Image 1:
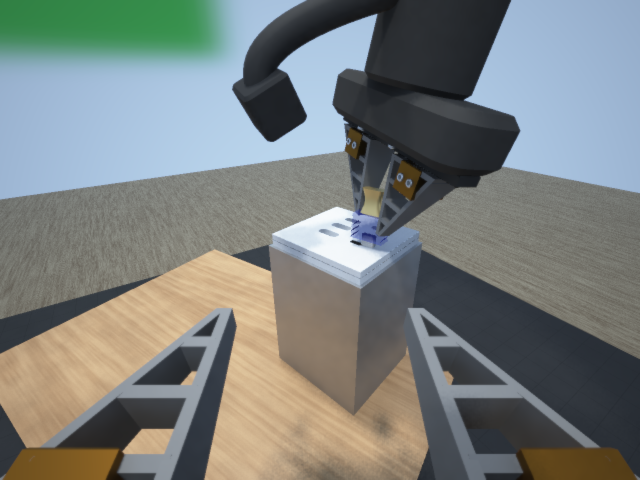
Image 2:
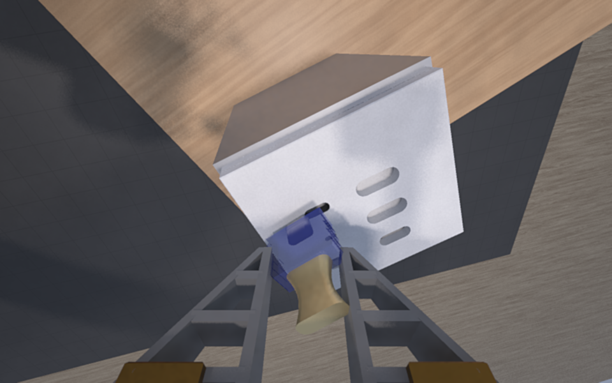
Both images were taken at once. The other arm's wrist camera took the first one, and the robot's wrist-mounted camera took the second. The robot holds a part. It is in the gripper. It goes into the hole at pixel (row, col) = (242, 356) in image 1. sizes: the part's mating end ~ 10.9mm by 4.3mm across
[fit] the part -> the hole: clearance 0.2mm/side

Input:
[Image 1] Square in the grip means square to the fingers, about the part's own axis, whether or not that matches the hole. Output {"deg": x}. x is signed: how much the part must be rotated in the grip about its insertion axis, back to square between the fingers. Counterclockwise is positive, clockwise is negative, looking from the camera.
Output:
{"deg": -30}

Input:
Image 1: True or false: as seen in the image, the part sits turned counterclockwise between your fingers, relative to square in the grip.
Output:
True

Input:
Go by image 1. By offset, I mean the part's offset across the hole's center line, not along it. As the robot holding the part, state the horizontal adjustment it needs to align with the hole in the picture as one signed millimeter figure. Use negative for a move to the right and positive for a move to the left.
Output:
+9 mm

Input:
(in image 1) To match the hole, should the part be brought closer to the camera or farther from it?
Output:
Farther

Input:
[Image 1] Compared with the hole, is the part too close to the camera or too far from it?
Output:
Too close

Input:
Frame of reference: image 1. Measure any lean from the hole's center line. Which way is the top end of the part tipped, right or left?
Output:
It's tipped right.

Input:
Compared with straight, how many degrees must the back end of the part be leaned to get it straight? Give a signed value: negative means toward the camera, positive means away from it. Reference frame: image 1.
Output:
-3°

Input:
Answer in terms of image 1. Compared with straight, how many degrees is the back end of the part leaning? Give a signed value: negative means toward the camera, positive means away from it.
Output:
+3°

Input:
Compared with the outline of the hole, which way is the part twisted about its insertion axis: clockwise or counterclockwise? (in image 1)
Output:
It's twisted counterclockwise.

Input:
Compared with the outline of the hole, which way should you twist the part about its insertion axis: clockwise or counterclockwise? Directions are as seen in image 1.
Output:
Twist it clockwise.

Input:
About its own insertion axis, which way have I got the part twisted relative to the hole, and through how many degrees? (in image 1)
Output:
Counterclockwise, through 7 degrees.
